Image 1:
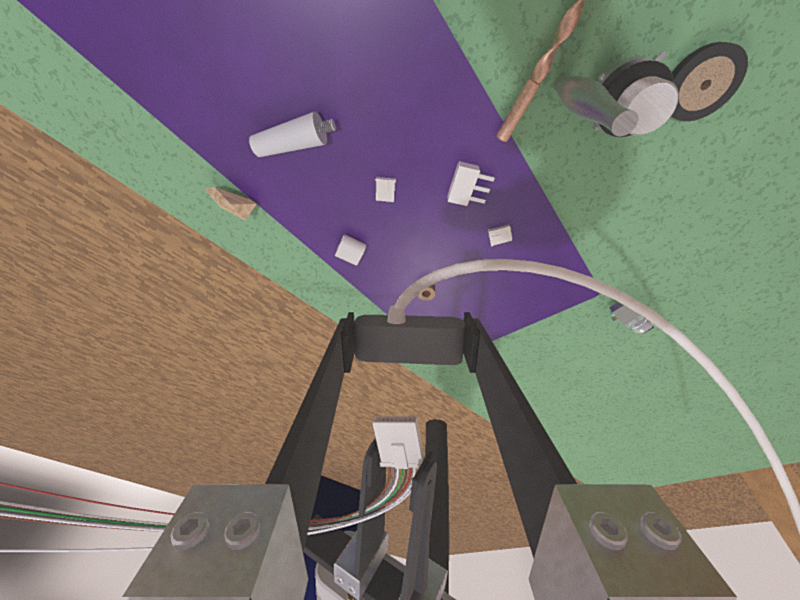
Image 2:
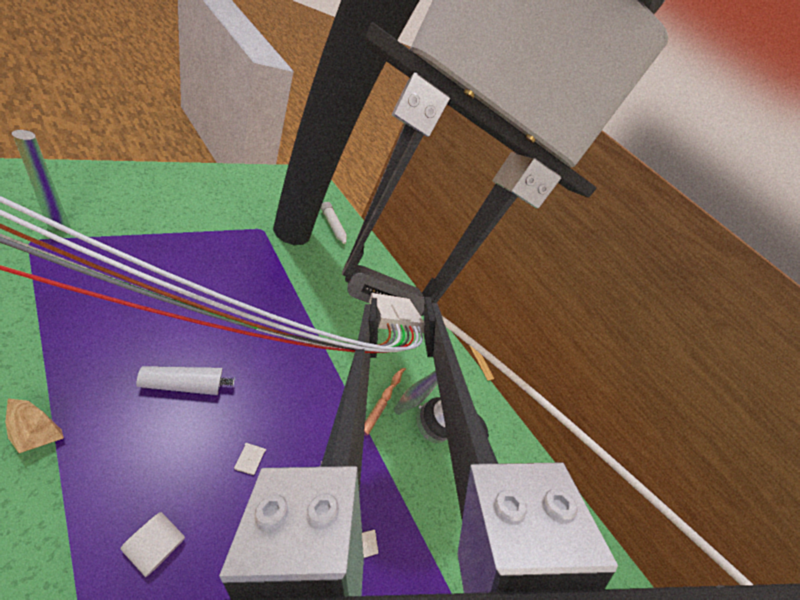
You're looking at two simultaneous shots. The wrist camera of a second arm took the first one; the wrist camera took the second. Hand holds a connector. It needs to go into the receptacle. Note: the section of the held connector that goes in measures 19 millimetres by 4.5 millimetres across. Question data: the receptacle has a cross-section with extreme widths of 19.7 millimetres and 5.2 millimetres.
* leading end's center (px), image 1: [394, 419]
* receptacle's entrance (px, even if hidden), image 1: [396, 355]
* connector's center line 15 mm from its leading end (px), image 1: [400, 447]
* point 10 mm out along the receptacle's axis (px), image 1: [396, 375]
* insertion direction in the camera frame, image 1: [0.01, -0.96, -0.28]
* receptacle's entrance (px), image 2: [379, 294]
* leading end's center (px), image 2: [389, 300]
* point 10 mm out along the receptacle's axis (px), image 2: [380, 300]
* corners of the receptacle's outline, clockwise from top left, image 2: [364, 283], [396, 296], [393, 304], [361, 291]
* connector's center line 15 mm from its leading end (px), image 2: [397, 315]
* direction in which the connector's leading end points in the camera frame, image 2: [-0.27, -0.46, 0.85]
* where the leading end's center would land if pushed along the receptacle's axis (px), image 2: [384, 281]
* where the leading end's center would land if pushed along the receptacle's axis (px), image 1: [394, 363]
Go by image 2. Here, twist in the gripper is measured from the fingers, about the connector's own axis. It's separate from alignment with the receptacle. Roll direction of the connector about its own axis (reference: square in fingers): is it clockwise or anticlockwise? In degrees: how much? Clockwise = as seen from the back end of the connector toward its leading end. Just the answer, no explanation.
17° clockwise
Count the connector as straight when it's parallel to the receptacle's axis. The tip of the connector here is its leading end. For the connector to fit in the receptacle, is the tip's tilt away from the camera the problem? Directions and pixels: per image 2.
No
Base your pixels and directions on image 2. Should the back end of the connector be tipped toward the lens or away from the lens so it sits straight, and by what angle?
Toward the lens, 7°
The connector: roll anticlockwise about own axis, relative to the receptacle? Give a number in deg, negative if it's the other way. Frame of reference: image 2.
9
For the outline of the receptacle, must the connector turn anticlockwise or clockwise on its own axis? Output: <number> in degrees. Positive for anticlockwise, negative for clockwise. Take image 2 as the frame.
-9
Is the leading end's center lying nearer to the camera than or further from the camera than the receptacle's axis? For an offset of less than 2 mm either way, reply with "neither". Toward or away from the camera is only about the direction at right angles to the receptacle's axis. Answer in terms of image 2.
nearer
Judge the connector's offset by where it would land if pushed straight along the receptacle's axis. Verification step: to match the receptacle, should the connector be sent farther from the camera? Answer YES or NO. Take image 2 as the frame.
YES
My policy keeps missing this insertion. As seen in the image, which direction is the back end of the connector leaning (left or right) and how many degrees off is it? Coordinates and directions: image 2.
Right, 7 degrees
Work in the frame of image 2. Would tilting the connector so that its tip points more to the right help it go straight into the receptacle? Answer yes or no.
yes
